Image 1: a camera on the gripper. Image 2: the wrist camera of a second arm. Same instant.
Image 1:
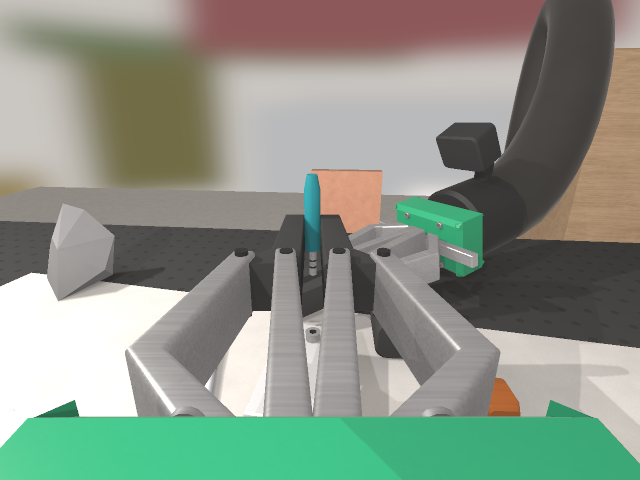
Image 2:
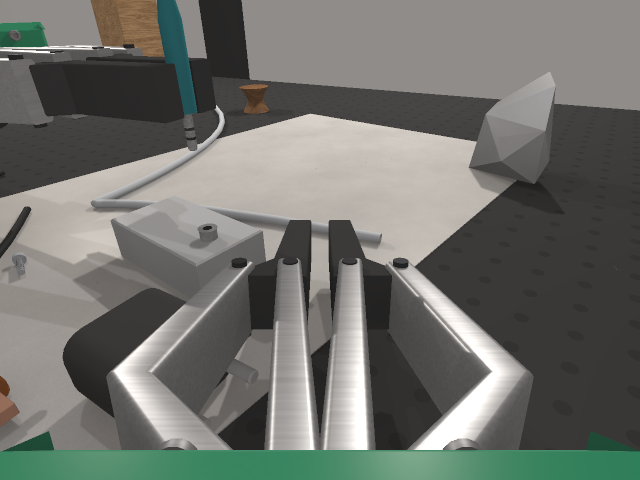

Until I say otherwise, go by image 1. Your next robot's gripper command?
It's lined up and straight, so slide it straight in.
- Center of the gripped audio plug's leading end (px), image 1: (313, 274)
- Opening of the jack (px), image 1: (312, 331)
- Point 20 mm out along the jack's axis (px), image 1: (312, 298)
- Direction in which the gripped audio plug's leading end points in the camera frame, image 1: [0.01, 0.94, 0.33]
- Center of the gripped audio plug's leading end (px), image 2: (193, 150)
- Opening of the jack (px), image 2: (207, 228)
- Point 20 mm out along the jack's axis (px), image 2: (199, 183)
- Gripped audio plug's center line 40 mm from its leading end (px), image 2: (172, 32)
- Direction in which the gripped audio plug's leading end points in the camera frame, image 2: [0.02, 0.87, 0.48]
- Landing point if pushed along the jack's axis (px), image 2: (207, 228)
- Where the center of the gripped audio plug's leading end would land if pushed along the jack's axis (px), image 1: (313, 331)
